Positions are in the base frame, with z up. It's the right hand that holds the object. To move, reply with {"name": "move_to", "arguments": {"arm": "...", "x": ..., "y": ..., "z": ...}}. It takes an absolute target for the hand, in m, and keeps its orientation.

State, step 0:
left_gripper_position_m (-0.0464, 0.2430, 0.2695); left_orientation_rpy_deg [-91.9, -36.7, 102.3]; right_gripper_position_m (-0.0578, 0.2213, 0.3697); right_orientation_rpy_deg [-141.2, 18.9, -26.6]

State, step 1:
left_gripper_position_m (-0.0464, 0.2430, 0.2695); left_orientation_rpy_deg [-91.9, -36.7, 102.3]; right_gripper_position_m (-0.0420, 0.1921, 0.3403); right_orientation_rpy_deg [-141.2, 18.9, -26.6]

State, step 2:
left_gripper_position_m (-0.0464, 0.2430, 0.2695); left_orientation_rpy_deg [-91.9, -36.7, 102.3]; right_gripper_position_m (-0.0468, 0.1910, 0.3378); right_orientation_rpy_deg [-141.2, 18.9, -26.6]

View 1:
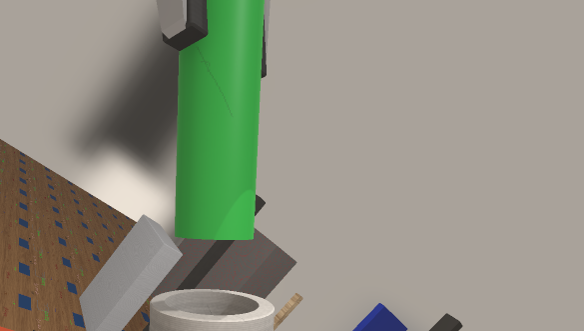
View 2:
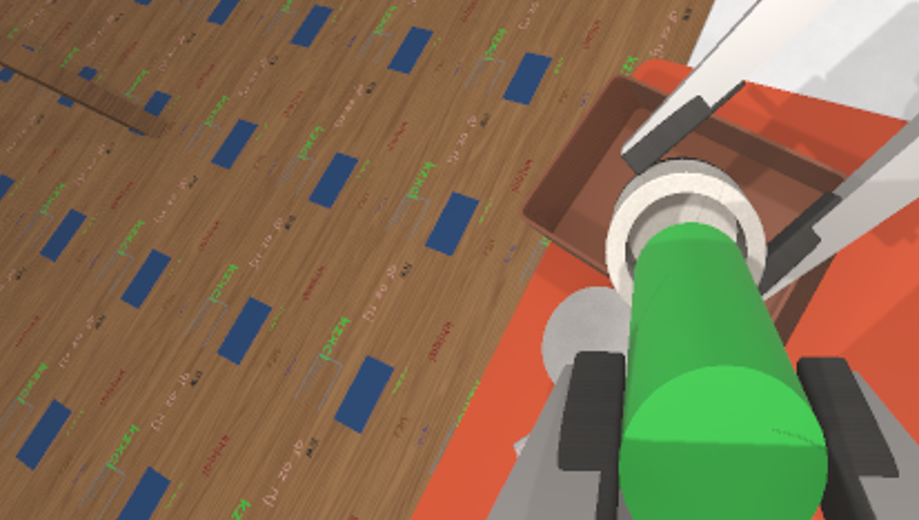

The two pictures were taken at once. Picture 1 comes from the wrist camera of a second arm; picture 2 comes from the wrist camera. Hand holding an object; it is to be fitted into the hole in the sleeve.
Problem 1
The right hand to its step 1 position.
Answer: {"name": "move_to", "arguments": {"arm": "right", "x": -0.0420, "y": 0.1921, "z": 0.3403}}
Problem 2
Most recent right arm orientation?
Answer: [-141.2, 18.9, -26.6]
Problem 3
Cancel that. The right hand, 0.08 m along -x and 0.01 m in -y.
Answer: {"name": "move_to", "arguments": {"arm": "right", "x": -0.1268, "y": 0.1810, "z": 0.3378}}
